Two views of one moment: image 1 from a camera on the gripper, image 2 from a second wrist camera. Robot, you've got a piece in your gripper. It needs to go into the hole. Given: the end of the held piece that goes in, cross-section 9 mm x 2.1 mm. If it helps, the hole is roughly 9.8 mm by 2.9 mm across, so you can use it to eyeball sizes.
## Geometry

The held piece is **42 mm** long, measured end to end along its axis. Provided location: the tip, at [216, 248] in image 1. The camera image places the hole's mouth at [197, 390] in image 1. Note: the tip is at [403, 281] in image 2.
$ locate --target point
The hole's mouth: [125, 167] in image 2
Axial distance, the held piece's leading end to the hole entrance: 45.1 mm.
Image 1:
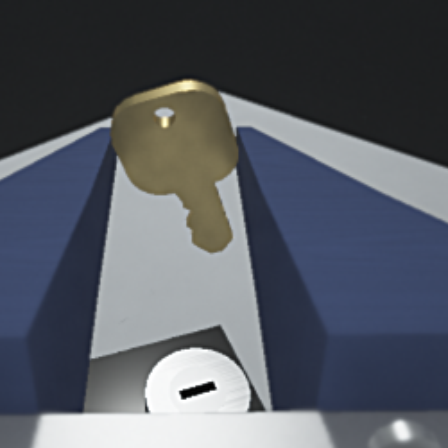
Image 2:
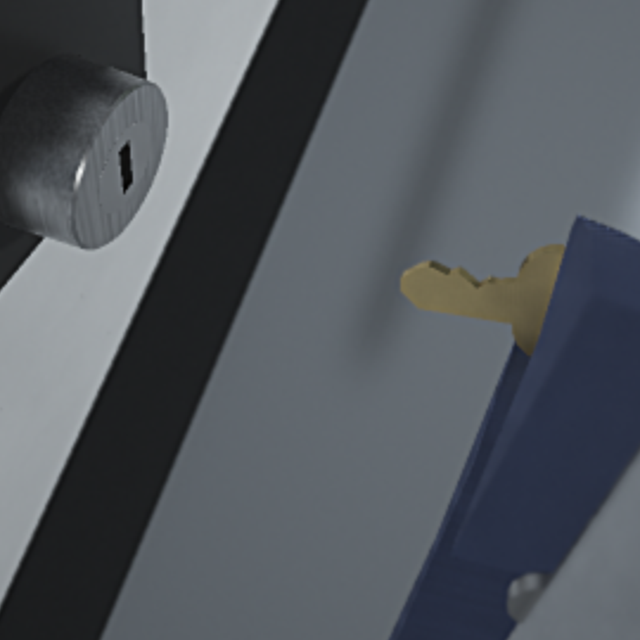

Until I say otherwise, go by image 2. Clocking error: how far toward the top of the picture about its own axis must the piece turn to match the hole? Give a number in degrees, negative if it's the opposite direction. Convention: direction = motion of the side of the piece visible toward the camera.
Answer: -18

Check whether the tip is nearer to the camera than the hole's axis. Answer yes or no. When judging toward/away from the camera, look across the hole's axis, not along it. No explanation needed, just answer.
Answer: no

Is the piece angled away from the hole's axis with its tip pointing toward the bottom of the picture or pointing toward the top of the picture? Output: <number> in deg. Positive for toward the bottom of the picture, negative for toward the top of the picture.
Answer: 9

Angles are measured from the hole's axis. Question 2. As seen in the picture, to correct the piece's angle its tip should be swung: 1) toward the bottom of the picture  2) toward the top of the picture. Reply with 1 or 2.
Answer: 2

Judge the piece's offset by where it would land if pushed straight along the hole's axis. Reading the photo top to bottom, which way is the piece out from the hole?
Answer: Toward the bottom

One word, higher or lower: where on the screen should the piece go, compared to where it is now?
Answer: higher

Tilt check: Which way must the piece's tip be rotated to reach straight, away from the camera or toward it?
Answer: The tip must be rotated 17° toward the camera.

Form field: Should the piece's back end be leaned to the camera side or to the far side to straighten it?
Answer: The back end should be leaned 17° to the far side.
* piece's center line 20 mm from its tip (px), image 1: [191, 182]
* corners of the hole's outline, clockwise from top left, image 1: [178, 390], [213, 380], [217, 389], [181, 400]
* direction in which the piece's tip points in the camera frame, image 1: [0.30, 0.79, 0.53]
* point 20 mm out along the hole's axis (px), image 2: [257, 212]
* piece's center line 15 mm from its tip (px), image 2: [489, 295]
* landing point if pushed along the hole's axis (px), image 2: [124, 186]
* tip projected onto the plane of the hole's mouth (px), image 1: [211, 389]
